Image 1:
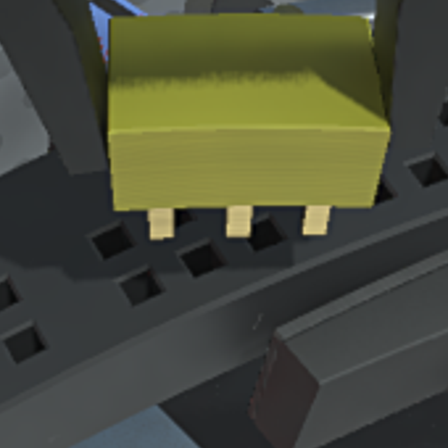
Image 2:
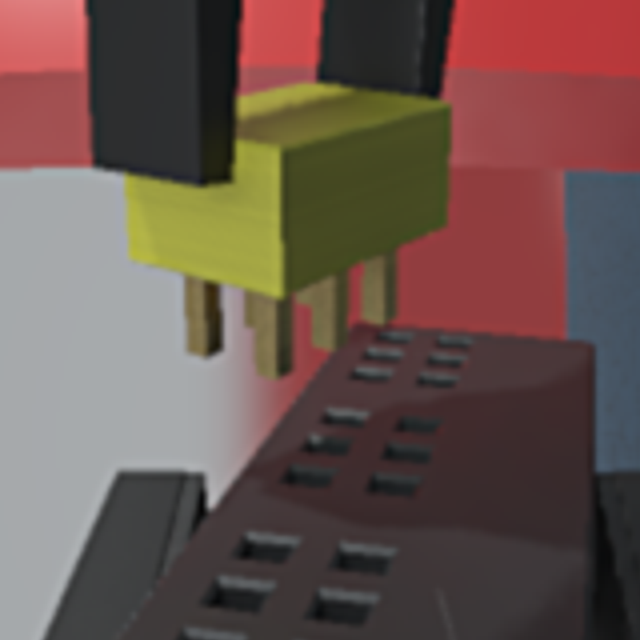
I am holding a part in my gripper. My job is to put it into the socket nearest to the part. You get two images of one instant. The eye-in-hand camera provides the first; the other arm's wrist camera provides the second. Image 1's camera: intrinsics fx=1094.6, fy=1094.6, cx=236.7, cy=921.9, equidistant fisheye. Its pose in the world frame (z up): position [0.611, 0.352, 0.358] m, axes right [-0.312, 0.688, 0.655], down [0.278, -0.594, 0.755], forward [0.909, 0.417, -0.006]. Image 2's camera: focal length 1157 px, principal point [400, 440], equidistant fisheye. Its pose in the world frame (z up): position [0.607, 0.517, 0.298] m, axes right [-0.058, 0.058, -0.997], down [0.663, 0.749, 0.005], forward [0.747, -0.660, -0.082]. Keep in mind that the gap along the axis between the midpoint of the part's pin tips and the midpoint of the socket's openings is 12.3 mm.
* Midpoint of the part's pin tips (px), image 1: [235, 199]
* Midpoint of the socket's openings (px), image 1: [186, 235]
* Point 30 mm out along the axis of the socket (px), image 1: [159, 71]
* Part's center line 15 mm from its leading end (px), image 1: [241, 108]
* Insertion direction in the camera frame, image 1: [0.04, -0.01, 1.00]
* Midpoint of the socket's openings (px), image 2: [367, 449]
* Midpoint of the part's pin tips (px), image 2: [295, 334]
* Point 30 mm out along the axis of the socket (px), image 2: [377, 142]
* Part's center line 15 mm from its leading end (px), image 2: [294, 177]
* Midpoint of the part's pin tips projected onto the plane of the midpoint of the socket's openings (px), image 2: [294, 457]
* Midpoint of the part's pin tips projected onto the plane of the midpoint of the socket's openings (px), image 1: [239, 259]
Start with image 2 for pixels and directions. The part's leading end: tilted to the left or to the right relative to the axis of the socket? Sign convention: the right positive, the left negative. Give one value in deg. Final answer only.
1
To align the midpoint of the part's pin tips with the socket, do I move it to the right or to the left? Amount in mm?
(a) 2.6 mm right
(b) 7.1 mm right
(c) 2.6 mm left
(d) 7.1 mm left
b
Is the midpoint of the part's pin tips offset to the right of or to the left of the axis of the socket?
Left
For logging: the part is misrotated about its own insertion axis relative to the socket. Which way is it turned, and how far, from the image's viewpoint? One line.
clockwise 24 degrees
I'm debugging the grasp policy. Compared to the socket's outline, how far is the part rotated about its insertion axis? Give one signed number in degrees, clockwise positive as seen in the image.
24°
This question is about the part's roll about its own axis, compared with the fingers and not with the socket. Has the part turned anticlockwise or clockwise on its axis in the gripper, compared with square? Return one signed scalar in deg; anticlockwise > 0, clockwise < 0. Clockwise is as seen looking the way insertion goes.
0
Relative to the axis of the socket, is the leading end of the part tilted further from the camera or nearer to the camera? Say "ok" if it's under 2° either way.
Further
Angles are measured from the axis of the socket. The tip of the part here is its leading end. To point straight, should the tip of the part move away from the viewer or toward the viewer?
toward
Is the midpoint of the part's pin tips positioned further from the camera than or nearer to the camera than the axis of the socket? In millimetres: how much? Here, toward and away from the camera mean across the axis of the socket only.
2.4 mm nearer
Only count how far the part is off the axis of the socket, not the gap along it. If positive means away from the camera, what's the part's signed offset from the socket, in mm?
-2.4 mm
